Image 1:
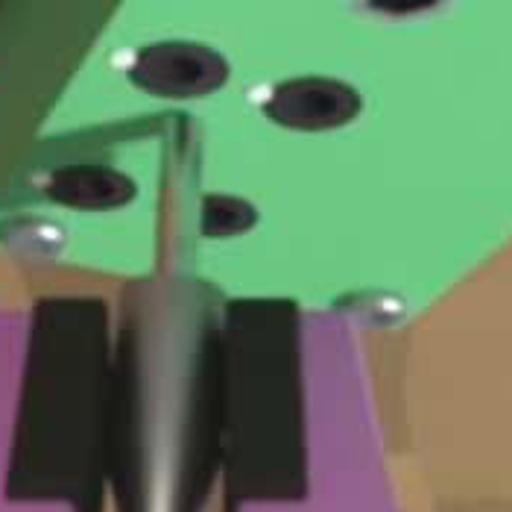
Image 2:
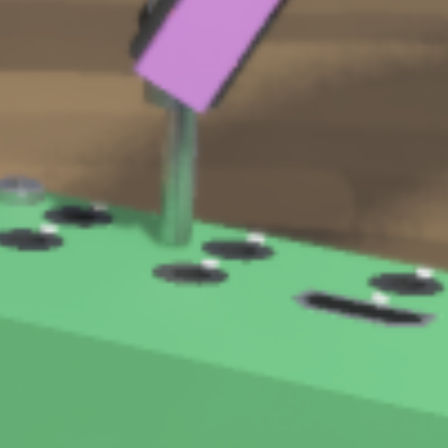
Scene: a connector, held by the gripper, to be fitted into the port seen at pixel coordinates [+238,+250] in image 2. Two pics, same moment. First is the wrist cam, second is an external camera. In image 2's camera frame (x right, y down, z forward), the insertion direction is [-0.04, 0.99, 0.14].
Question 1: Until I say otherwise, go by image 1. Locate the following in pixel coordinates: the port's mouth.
(178, 70)
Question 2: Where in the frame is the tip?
(184, 120)
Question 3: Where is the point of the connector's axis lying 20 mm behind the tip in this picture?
(172, 318)
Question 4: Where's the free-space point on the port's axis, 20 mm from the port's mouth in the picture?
(172, 275)
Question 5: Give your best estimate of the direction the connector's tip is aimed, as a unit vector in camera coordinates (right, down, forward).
[0.04, -0.91, 0.41]
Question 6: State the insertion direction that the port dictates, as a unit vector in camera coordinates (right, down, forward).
[0.01, -0.91, 0.41]
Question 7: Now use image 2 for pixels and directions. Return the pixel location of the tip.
(174, 244)
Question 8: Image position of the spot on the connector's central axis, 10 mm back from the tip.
(179, 165)
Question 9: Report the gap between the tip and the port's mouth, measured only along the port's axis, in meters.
0.000 m
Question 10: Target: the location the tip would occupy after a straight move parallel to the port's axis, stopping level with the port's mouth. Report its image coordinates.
(174, 246)
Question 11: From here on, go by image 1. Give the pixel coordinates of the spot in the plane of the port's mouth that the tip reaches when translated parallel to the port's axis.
(184, 118)
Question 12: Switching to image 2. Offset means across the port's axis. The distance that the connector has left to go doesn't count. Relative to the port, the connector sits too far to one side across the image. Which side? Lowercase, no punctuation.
left
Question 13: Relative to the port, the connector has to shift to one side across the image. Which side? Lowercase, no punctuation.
right
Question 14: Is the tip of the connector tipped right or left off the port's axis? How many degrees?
left, 0.3 degrees
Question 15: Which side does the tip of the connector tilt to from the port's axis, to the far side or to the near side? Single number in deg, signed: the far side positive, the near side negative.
-1.9
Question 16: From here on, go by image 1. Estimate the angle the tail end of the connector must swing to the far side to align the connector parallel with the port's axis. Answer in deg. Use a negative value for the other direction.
+0.1
